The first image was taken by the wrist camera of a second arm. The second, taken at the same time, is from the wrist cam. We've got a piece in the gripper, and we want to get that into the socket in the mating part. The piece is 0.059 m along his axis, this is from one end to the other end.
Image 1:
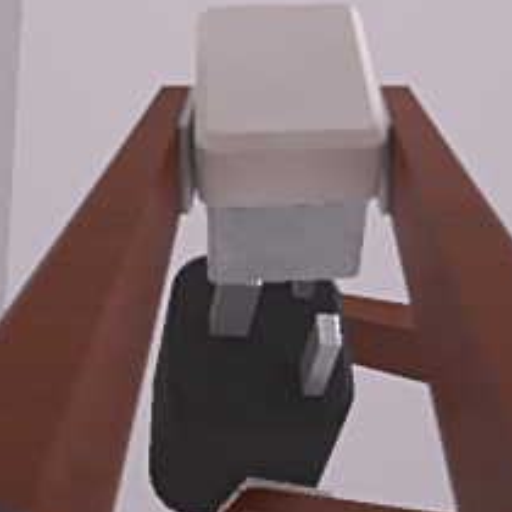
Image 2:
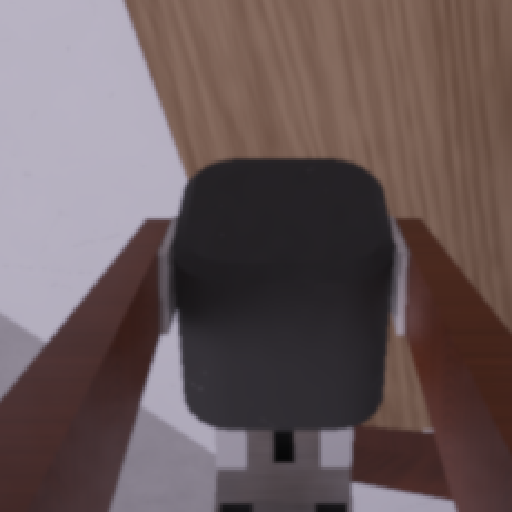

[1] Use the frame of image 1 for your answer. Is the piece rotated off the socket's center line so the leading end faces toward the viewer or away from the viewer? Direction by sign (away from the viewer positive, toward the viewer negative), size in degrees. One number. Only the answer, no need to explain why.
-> 1

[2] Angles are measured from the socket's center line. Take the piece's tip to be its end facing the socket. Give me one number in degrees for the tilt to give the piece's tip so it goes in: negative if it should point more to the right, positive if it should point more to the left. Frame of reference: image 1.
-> +9°

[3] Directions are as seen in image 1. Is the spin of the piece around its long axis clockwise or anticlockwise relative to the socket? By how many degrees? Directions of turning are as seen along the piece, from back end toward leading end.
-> 0 deg
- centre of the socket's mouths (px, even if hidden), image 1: (279, 206)
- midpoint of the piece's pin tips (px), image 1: (278, 276)
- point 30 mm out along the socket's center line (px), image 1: (275, 302)
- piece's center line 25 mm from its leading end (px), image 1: (256, 346)
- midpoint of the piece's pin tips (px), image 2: (283, 424)
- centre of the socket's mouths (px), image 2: (283, 474)
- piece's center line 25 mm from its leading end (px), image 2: (283, 340)
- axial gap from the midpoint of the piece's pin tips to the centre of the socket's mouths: 21.3 mm
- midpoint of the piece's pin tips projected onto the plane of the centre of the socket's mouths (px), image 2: (283, 476)
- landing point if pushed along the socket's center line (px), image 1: (281, 206)
